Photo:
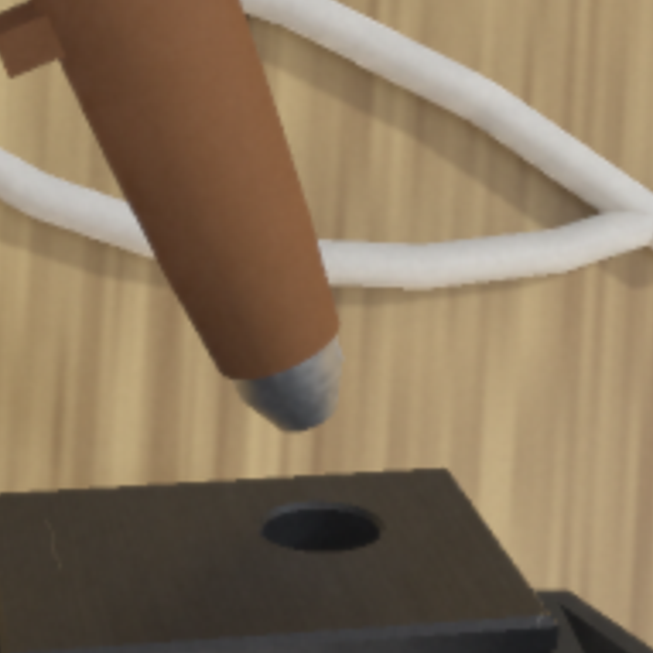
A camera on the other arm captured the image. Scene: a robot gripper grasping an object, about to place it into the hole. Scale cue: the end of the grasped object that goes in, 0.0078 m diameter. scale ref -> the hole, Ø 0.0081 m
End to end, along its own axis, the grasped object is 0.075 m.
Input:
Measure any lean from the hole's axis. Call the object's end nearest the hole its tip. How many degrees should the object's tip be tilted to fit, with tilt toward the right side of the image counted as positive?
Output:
-21.1°
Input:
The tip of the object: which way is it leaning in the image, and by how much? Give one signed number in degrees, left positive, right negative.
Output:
-21.1°
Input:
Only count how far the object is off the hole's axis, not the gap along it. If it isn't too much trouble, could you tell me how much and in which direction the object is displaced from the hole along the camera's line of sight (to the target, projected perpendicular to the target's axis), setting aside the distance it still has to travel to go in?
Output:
7.0 mm away from the camera
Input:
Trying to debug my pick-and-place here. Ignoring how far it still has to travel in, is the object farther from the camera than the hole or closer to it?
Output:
Farther
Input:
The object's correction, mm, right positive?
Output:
1.1 mm
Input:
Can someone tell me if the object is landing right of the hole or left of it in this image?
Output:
It's landing left of it.
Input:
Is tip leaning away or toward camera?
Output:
away
